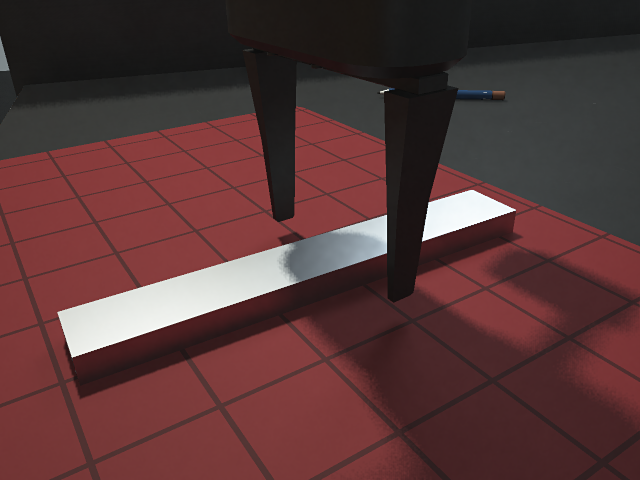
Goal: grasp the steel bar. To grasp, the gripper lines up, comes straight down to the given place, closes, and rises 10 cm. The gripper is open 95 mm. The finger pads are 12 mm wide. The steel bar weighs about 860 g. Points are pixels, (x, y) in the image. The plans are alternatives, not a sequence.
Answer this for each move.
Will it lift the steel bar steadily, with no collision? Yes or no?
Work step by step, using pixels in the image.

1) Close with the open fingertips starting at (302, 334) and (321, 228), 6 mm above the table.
Way in: clear.
The fingers overlap it by 8 mm from their tips.
They meet a corner or a slope.
That's too steep for friction to hold.
Answer: No

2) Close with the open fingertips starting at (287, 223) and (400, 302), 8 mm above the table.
Way in: clear.
The fingers overlap it by 6 mm from their tips.
Width at the pads: 34 mm
Once gripped, the pads press on it head-on.
Weight: about 860 g
Center of mass: (319, 266), 11 mm horizontally from the middle of where it's gripped
The pads can hold that.
Answer: Yes
